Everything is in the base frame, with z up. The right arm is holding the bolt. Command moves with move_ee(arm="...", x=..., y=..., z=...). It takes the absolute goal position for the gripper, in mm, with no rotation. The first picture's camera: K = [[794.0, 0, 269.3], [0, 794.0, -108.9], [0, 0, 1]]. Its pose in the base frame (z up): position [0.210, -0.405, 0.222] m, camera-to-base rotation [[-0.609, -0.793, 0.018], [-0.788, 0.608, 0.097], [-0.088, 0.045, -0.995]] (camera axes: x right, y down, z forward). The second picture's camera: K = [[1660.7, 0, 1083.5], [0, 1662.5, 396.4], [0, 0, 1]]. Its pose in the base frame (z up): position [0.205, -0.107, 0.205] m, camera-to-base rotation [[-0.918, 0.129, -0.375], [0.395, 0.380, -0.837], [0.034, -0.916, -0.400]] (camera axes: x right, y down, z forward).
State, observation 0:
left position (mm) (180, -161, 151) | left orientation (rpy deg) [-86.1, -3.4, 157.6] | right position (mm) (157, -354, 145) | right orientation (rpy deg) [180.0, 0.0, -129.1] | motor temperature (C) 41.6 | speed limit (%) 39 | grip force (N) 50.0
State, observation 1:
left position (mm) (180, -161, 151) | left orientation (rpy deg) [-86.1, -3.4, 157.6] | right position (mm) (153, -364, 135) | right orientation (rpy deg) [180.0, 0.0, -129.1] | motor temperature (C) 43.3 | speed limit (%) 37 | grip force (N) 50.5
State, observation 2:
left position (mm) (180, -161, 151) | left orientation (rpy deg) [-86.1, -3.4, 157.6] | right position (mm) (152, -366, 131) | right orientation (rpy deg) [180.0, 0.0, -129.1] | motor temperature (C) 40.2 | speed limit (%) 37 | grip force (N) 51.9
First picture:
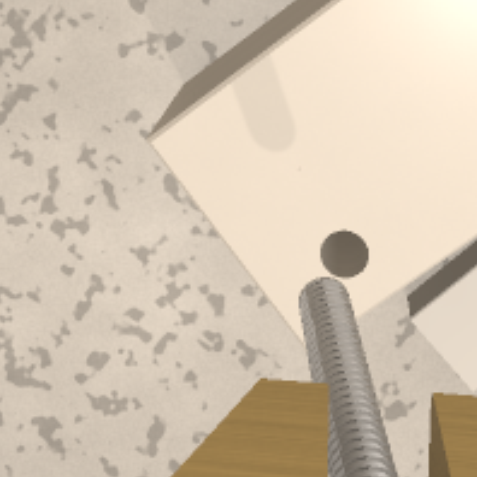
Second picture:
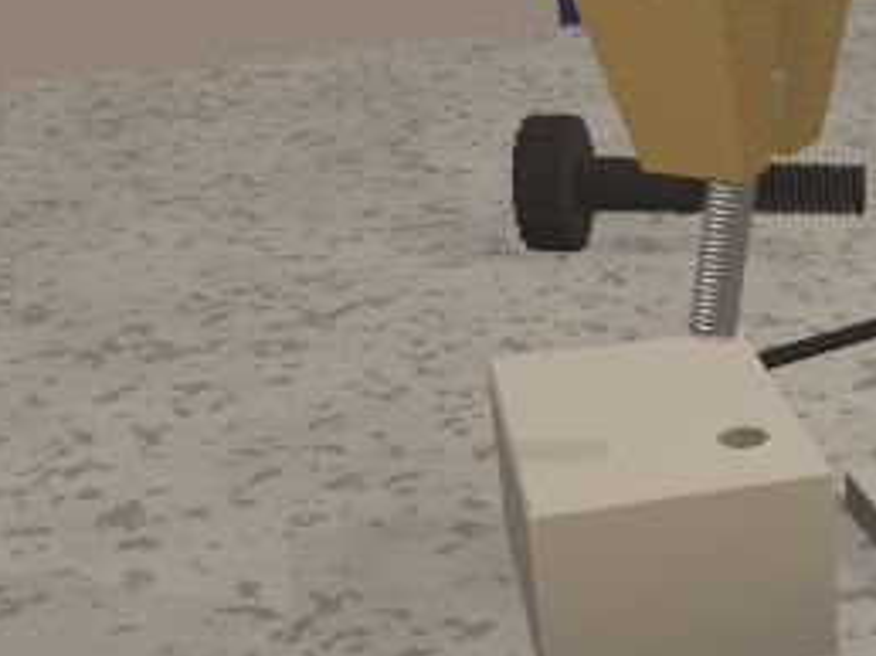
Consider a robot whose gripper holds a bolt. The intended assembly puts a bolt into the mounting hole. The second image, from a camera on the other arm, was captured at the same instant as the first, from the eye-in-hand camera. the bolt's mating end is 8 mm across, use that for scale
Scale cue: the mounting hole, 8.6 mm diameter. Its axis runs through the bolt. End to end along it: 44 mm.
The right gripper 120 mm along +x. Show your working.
Now at (152, -366, 131)
Move by (120, 0, 0)
x: 152 + 120 = 272
y: -366 + 0 = -366
z: 131 + 0 = 131
=> move_ee(arm="right", x=272, y=-366, z=131)
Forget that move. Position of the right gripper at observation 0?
(157, -354, 145)
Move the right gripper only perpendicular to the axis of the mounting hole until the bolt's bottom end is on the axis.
move_ee(arm="right", x=148, y=-367, z=131)
